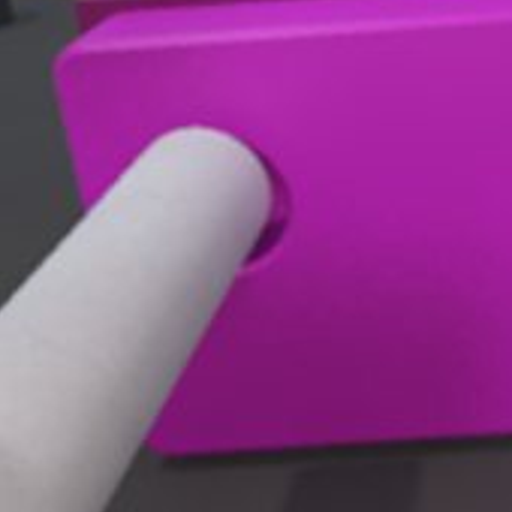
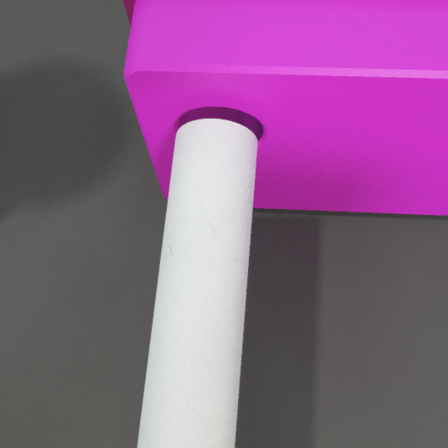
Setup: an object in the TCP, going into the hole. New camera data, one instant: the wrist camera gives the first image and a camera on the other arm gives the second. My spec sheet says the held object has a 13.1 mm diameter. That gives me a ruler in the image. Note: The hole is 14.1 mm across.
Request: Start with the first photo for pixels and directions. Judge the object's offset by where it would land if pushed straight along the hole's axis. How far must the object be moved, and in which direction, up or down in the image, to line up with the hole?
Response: 2.7 mm down
